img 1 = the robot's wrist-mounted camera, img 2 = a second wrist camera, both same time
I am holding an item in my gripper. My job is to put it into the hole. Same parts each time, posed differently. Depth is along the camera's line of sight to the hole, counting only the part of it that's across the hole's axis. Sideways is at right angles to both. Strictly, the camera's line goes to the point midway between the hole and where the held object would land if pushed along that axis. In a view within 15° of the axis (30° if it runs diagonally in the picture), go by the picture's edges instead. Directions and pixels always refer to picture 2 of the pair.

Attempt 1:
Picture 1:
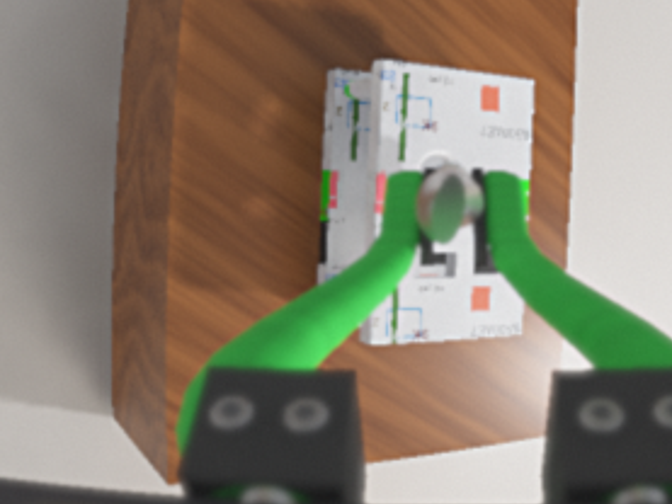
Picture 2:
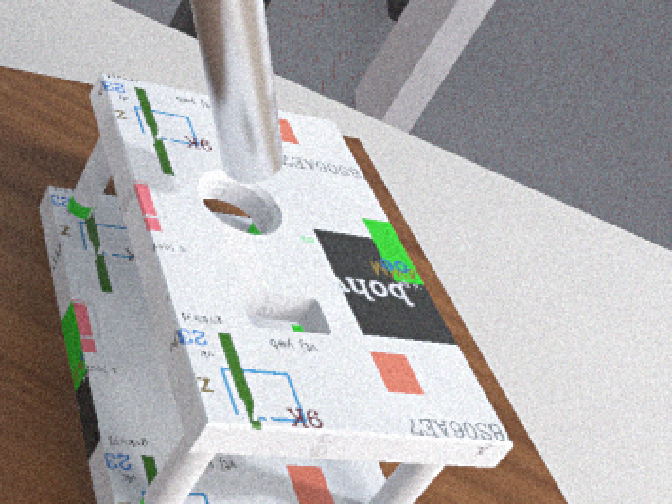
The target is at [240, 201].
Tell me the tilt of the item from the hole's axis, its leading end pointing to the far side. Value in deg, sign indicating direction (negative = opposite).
23.3
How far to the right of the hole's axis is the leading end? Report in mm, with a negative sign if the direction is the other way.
-1.2
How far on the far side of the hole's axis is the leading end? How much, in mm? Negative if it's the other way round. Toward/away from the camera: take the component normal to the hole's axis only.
-1.1
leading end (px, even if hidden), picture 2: [253, 164]
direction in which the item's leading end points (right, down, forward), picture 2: [0.16, 0.73, 0.67]

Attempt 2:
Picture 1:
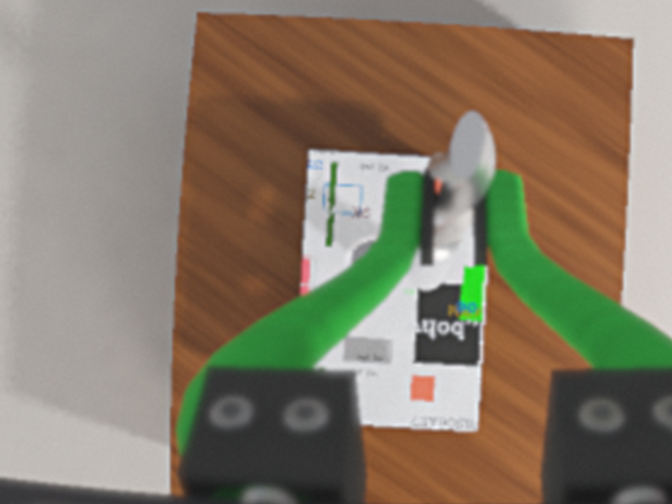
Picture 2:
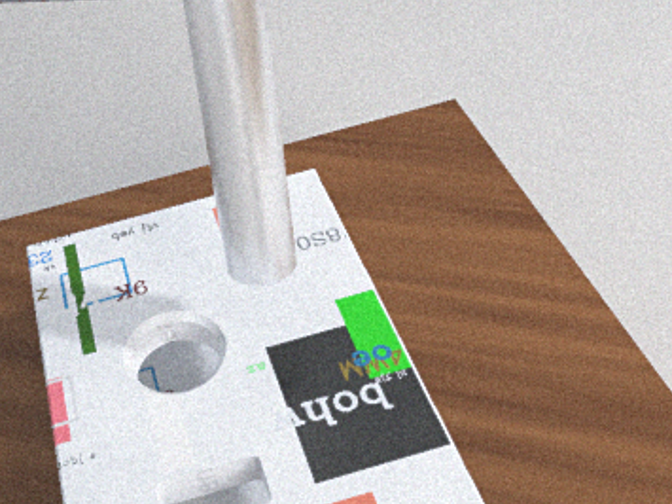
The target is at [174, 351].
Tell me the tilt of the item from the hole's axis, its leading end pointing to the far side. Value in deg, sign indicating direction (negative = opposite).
-11.7
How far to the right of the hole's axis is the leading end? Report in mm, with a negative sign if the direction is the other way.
14.6
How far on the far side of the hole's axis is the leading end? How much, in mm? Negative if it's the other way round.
1.0
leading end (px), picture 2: [262, 269]
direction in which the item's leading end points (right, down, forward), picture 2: [0.16, 0.90, 0.41]

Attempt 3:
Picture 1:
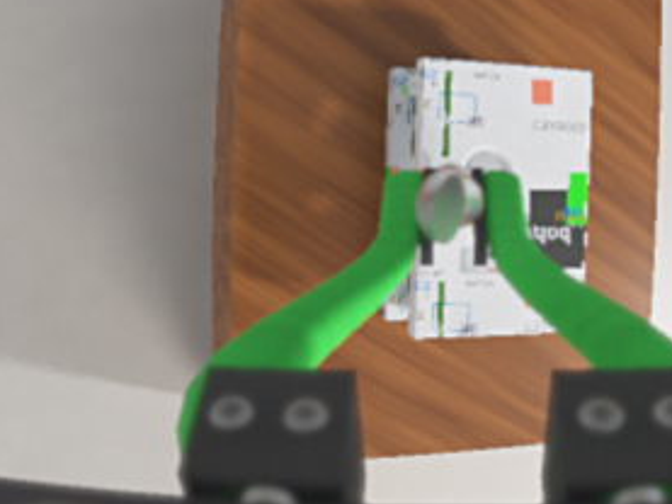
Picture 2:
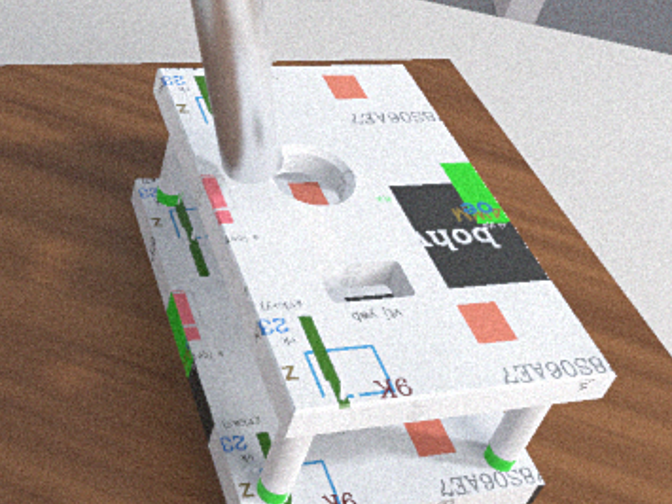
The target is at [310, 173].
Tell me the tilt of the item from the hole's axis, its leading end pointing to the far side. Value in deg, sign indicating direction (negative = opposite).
11.4
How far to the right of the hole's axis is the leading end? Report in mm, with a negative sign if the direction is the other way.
-9.3
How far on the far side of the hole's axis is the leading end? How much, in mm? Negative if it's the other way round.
-7.5
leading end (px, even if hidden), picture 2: [253, 164]
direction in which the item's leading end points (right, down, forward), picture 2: [0.16, 0.73, 0.67]

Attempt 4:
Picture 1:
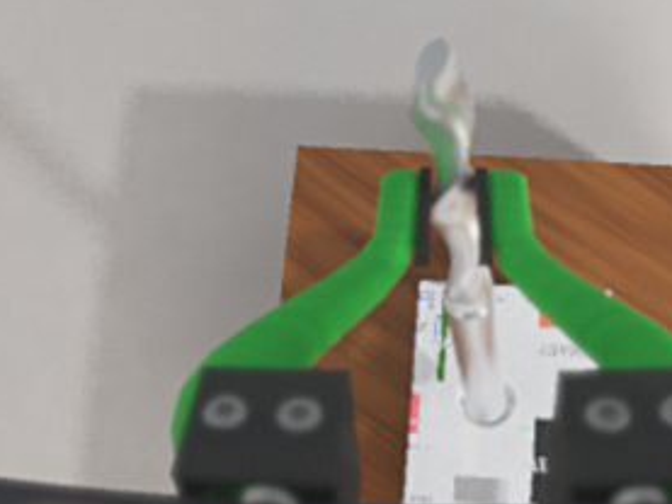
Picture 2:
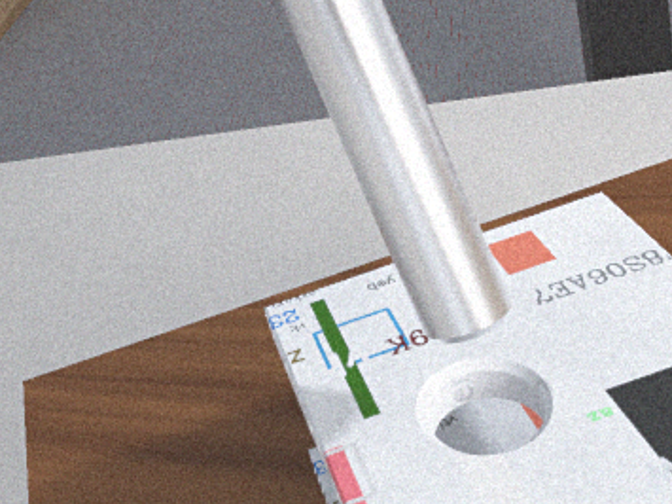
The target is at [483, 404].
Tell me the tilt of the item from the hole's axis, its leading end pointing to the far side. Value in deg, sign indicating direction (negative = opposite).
-22.4
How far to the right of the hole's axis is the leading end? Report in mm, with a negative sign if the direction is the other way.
0.6
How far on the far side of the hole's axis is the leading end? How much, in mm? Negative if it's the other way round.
-1.7
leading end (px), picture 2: [471, 326]
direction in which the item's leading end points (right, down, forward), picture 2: [0.40, 0.92, 0.00]

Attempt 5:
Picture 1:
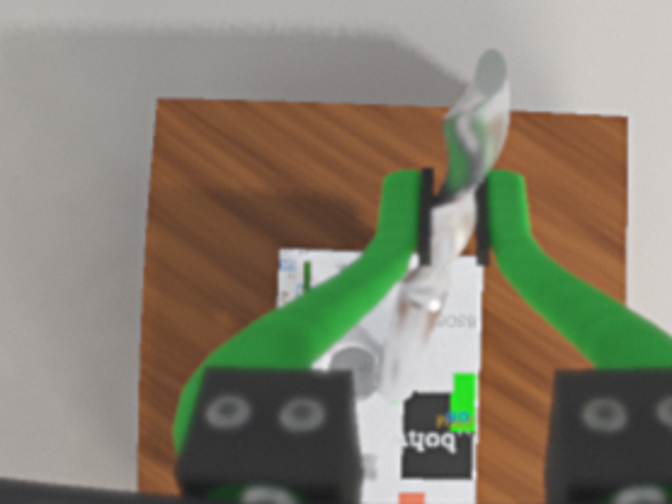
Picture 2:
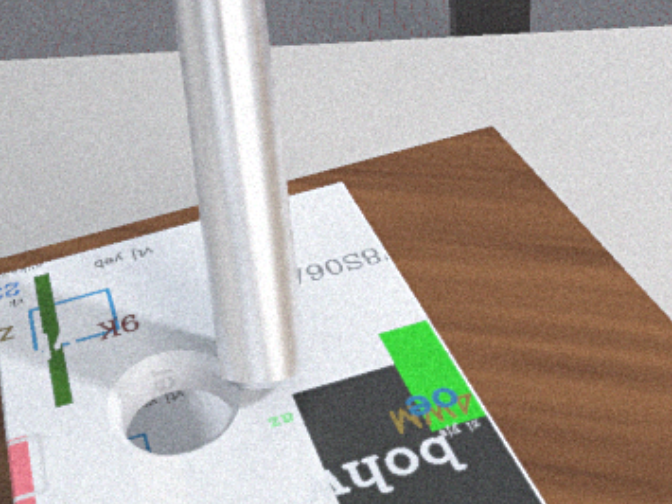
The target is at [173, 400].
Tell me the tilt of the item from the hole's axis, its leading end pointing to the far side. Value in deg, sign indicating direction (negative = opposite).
-28.6
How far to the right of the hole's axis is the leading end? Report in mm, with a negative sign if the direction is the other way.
10.5
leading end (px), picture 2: [265, 376]
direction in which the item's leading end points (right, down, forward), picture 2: [0.13, 0.99, 0.04]
